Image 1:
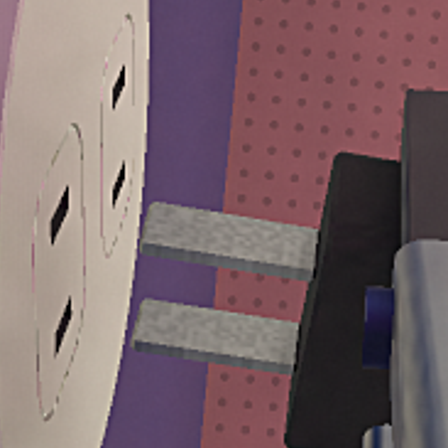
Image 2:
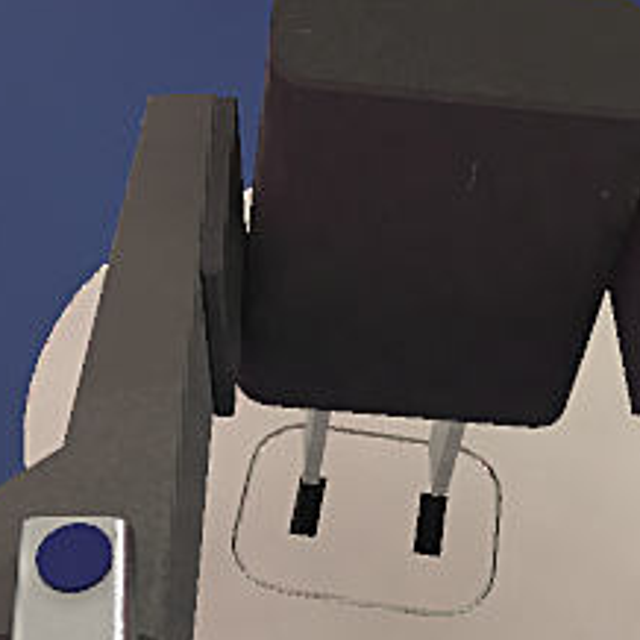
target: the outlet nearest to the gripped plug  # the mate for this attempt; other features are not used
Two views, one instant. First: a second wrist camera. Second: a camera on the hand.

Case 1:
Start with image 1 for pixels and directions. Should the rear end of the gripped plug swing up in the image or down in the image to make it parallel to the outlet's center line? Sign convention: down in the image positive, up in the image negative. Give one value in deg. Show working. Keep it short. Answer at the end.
Tip at (139, 276)
20 mm back along its center line: (338, 309)
If it were straight, that would be at (341, 295)
The difference has a component of 13.6 px down in the image
At about 10.05 px/mm, that's 13.6 / 10.05 = 1.4 mm
Its rear end leans asin(1.4 / 20) = 4° that way, so its tip points up in the image
So: -4

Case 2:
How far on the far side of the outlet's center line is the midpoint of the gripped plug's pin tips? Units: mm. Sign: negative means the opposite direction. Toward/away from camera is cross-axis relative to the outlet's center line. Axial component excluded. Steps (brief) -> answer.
Image 1: tip at (139, 276), outlet at (61, 272)
Image 2: tip at (373, 465), outlet at (369, 514)
Let g be the gap along the axis, d the offset away from image 1's camera, and s the offset downward in image 1
s ≈ -0.2 mm
In image 1 it looks 7.5 mm out along the axis: 0.98 g + 0.2 d = 7.5
In image 2 it looks 0.0 mm across the axis (right is positive): 0.59 d + 0.81 s = 0.0
Solving: g = 7.6 mm, d = 0.3 mm
So: +0.3

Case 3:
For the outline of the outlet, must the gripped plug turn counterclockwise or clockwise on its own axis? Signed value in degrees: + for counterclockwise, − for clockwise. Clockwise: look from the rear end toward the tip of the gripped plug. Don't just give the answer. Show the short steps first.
Across its tip, its midline runs from (135, 329) to (144, 220)
Matched to the outlet, that would run from (133, 335) to (146, 214)
So it's rolled about 9° counterclockwise
So: -9

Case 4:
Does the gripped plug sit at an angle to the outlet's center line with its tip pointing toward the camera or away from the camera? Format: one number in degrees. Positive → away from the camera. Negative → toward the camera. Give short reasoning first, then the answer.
If it were straight, the gripped plug would be seen about 82° from end-on
It's seen about 85° from end-on
Its rear end leans 85 - 82 = 3° away from the camera, so its tip points toward the camera
So: -3
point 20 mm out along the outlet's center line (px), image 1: (264, 291)
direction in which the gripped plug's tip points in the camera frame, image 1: [-0.98, -0.16, -0.10]
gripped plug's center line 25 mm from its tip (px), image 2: (412, 292)
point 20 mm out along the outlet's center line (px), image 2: (380, 386)
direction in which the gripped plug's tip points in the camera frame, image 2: [-0.11, 0.75, 0.66]
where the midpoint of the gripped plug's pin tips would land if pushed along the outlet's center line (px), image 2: (369, 510)
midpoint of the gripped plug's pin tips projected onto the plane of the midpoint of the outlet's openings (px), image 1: (62, 269)

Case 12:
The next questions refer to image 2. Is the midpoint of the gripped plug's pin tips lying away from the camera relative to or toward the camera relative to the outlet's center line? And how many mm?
away, 0.5 mm
